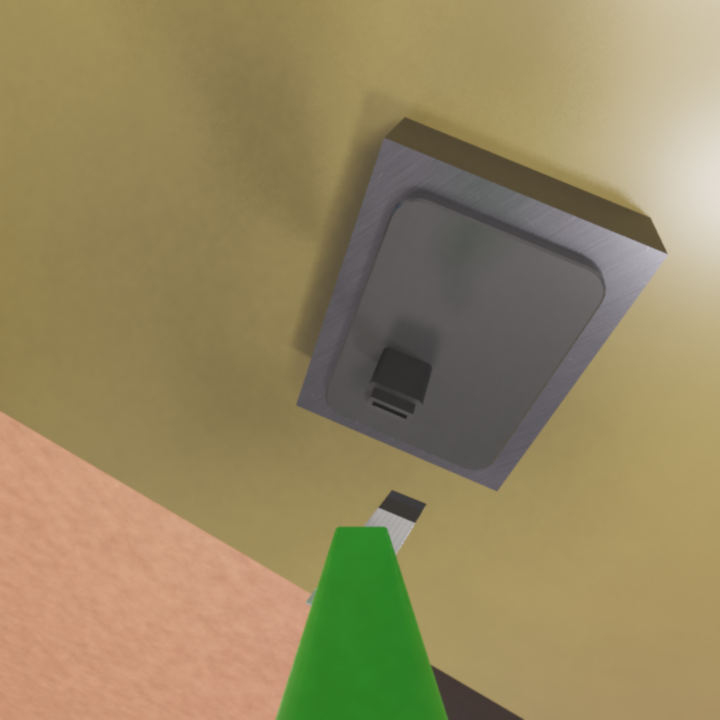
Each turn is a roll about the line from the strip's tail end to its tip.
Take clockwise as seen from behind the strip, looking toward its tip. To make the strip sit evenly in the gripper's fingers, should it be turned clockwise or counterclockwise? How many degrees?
Counterclockwise, 12 degrees
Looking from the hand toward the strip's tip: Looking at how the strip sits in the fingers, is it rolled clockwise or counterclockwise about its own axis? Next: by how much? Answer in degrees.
Clockwise, 12 degrees
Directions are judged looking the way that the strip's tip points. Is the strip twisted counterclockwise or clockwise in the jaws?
Clockwise
